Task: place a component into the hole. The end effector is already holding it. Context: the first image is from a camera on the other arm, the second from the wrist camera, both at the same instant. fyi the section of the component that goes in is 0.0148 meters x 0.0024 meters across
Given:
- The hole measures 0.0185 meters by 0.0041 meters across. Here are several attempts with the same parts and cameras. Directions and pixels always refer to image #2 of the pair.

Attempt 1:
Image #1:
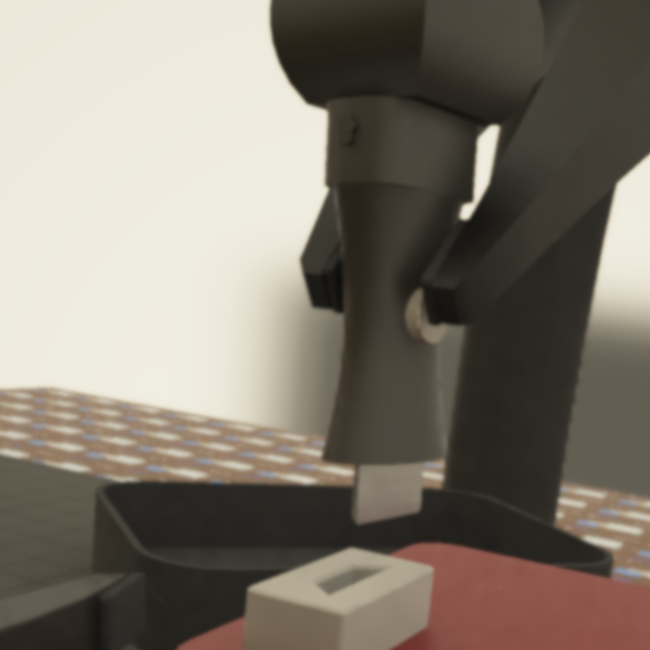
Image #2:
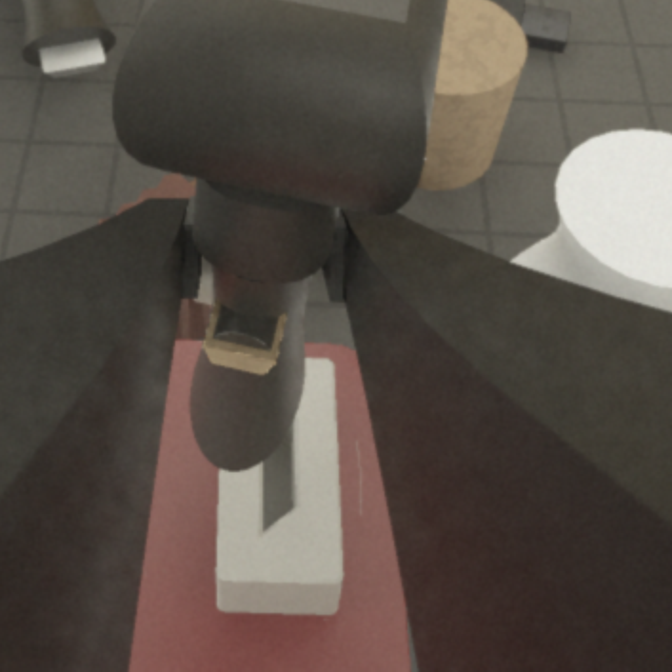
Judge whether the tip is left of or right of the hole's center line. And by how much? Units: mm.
5 mm left
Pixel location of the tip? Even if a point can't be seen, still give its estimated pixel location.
(243, 417)

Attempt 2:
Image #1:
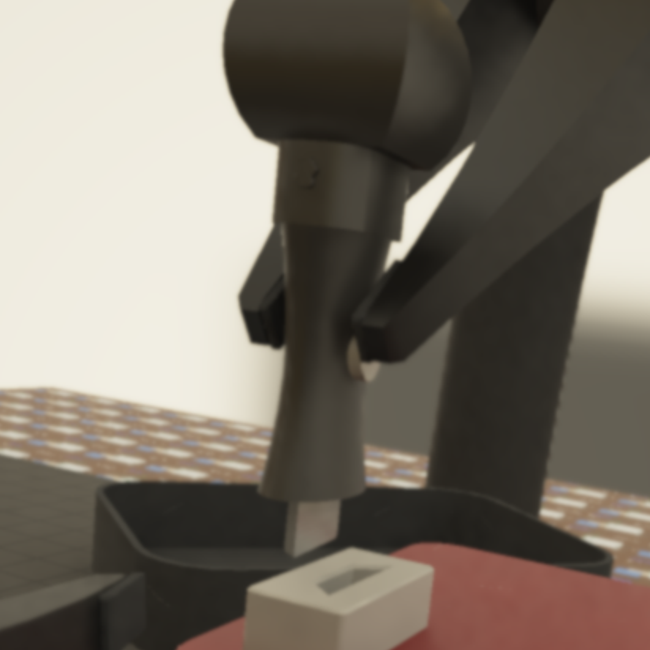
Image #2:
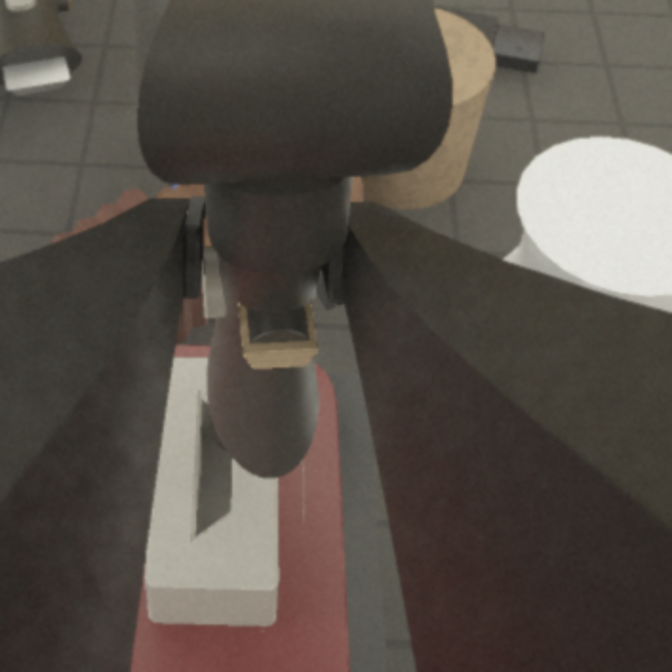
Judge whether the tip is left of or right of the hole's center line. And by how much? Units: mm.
5 mm right
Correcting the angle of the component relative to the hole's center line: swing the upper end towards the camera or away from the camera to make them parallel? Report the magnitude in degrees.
0°
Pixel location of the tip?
(260, 425)

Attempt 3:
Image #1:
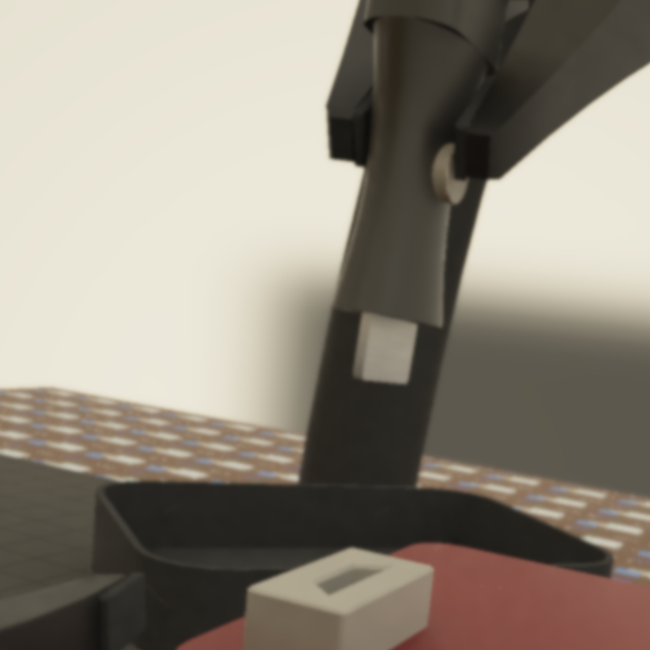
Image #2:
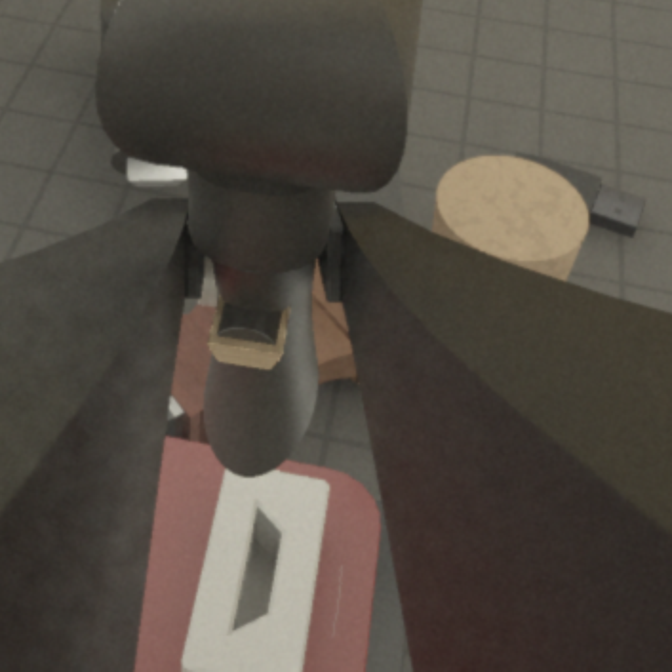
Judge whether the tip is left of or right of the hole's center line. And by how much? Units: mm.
2 mm left
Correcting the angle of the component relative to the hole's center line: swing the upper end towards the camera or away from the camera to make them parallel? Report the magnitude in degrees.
4° away
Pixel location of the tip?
(259, 425)

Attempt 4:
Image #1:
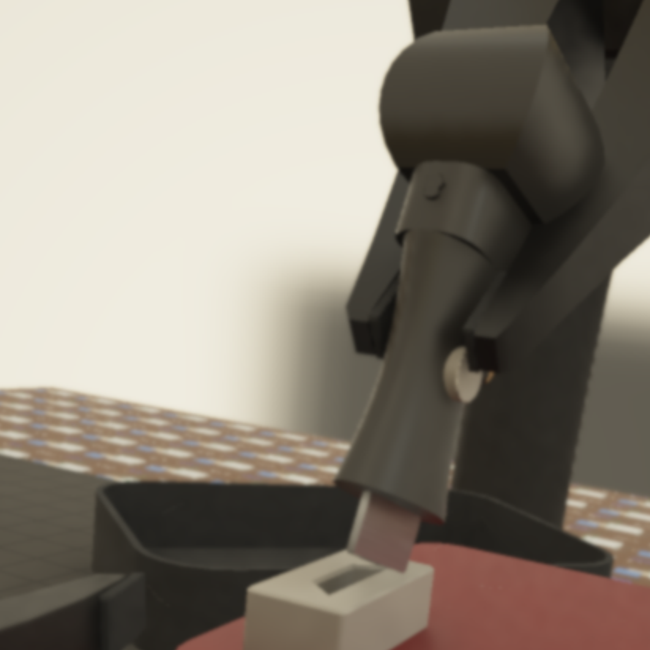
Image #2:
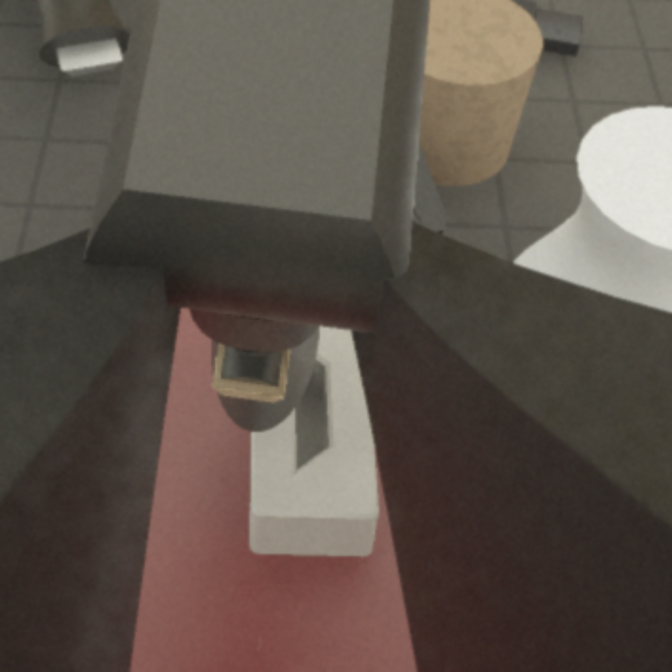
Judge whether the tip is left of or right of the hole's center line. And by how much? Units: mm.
6 mm left
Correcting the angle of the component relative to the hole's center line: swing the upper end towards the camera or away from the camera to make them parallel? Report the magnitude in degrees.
21° away
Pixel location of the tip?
(266, 351)

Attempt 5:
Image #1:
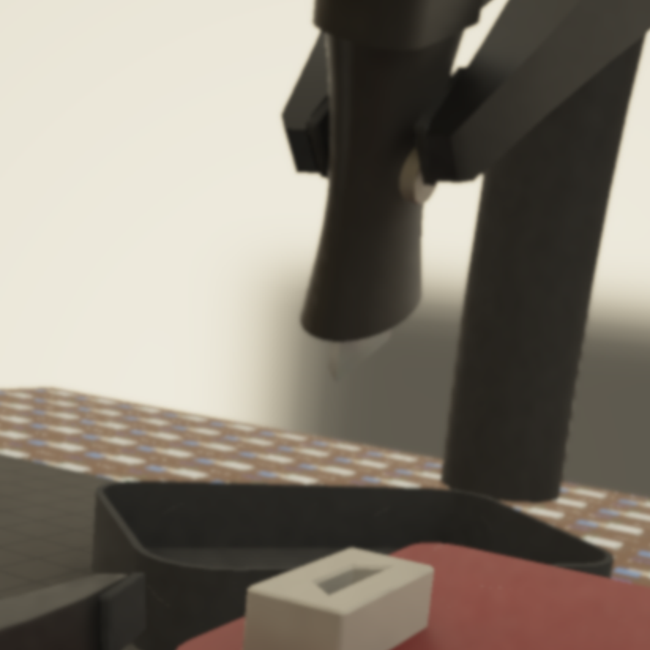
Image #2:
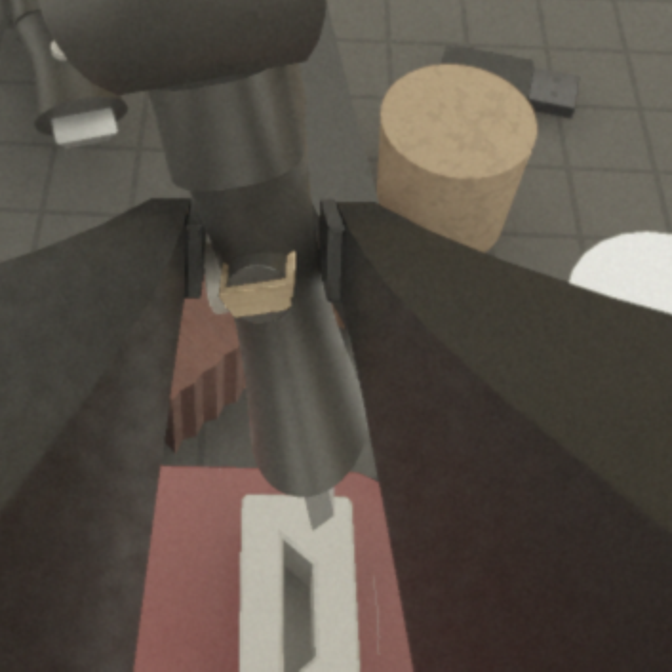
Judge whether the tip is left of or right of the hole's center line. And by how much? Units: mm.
1 mm right
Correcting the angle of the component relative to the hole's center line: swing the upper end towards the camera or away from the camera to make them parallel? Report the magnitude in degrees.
23° towards
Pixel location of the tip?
(323, 484)

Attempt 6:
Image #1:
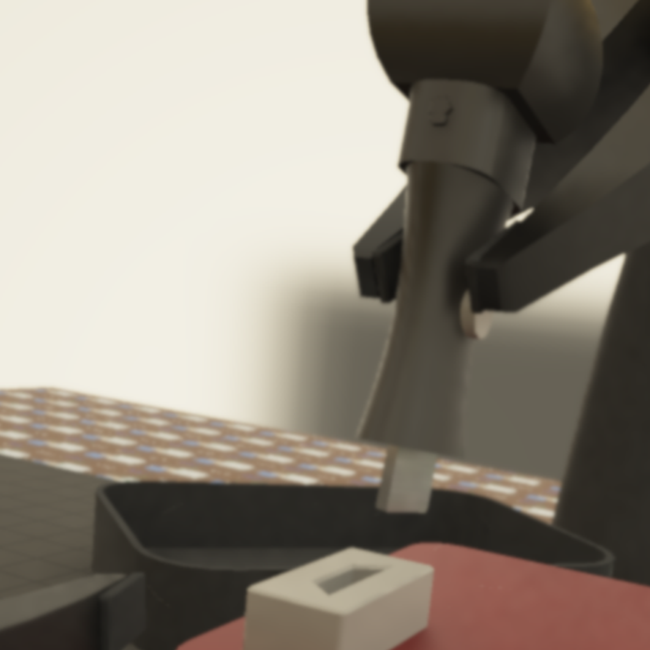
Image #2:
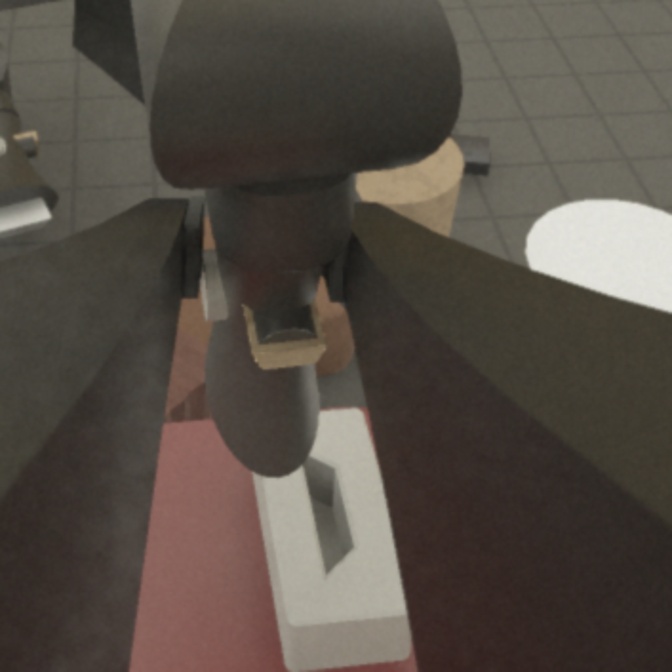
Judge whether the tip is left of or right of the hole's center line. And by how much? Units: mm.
9 mm left
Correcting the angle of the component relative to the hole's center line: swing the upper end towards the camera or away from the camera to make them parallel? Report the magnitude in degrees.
9° away
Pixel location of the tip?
(259, 425)
